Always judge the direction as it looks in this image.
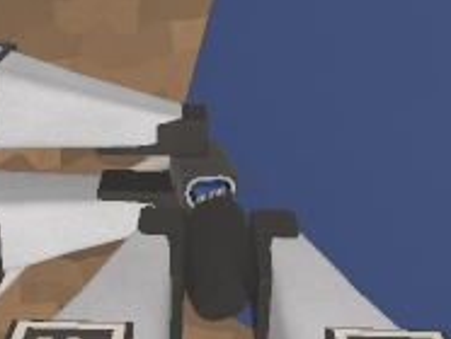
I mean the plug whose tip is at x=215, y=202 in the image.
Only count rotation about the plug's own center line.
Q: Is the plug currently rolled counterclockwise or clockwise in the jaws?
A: counterclockwise
